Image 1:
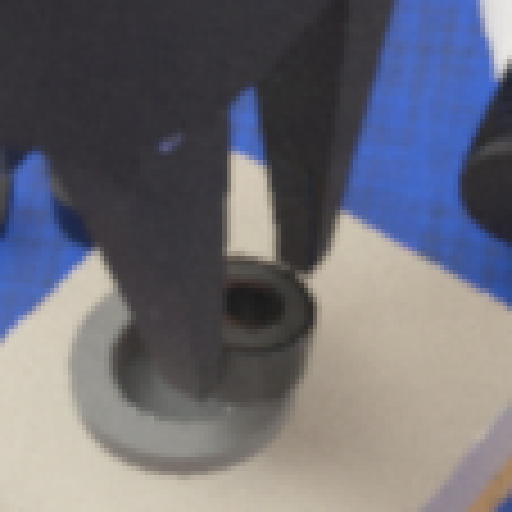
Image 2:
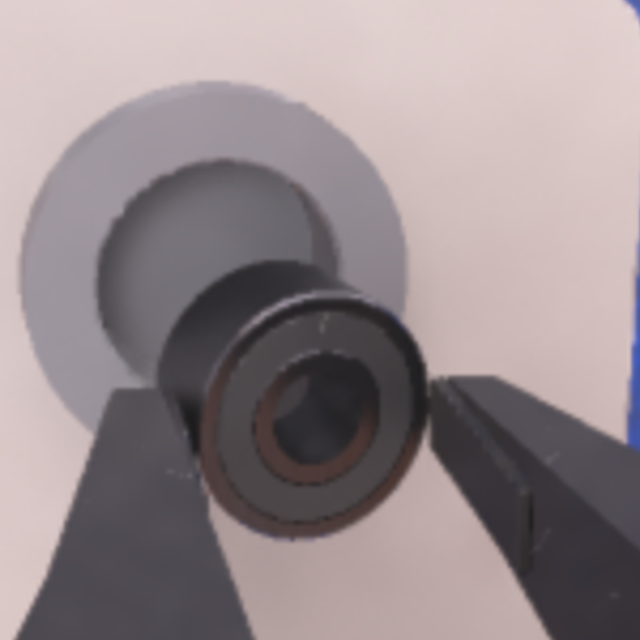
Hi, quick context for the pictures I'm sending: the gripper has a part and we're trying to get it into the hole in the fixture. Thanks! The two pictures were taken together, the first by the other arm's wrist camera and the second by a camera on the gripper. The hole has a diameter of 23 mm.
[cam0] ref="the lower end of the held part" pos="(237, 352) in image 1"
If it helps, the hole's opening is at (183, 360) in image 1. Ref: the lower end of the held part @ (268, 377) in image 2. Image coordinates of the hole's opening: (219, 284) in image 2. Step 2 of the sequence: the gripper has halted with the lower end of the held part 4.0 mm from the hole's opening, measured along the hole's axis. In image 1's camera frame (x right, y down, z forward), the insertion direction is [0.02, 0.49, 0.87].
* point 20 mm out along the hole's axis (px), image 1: (180, 278)
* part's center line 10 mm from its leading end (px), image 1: (245, 304)
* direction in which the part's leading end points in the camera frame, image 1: [-0.11, 0.61, 0.78]
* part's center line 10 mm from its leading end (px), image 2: (316, 416)
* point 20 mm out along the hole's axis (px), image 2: (266, 354)
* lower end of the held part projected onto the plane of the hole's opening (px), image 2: (259, 363)
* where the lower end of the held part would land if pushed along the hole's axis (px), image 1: (237, 367)

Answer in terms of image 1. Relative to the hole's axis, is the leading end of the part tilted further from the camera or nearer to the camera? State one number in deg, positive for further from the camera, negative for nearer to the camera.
-8.6

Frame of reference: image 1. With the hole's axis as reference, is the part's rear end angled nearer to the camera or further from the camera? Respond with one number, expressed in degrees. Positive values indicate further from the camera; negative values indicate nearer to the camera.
8.6

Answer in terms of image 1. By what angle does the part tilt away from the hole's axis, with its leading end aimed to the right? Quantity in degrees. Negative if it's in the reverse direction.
-7.5

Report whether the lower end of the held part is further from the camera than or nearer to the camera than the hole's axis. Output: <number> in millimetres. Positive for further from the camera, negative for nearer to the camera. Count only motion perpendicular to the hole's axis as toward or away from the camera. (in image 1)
-1.7

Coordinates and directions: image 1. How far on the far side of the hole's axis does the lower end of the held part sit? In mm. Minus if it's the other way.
-1.7
